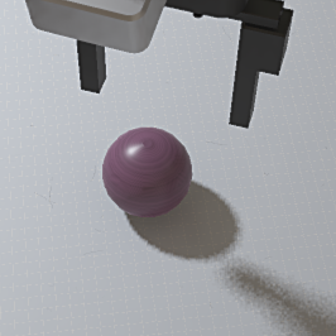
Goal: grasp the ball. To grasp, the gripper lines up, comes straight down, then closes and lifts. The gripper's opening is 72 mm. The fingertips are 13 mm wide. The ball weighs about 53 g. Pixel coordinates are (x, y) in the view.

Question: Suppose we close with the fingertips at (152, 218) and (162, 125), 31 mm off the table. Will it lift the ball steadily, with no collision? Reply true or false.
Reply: true
